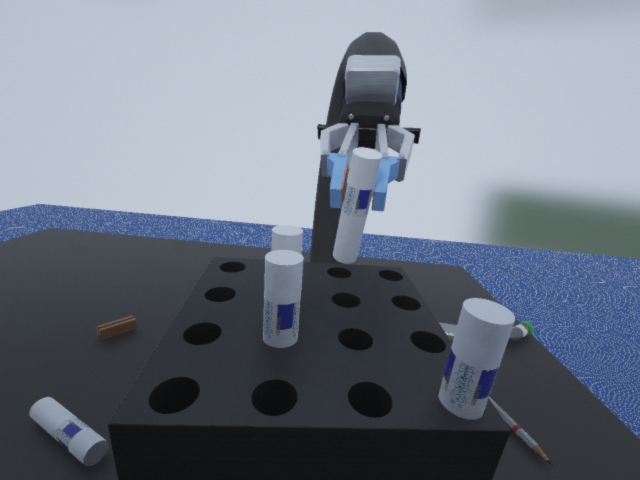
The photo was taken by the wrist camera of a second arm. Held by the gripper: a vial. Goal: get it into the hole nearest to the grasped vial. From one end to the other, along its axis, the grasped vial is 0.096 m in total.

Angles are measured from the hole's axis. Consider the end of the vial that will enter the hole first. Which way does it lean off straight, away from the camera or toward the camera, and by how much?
Away from the camera, 15°
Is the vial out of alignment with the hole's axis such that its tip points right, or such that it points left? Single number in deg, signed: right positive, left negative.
-4
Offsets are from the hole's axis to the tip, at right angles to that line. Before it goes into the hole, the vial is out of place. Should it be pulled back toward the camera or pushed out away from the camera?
Pulled back
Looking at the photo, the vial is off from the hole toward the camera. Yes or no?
No
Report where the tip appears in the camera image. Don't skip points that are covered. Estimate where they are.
(344, 256)
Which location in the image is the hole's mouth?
(339, 272)
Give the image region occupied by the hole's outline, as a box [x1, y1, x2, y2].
[327, 267, 351, 278]
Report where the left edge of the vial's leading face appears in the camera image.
(334, 254)
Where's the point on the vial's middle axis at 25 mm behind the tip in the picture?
(349, 233)
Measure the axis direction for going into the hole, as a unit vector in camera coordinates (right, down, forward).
[-0.08, 0.93, 0.35]
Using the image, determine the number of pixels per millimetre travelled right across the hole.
1.1
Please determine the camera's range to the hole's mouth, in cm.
29.6 cm
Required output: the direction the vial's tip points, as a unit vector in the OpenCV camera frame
[-0.13, 0.80, 0.58]
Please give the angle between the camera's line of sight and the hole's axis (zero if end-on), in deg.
64
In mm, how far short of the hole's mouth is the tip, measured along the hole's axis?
13.9 mm
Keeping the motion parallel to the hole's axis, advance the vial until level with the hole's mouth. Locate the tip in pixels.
(342, 270)
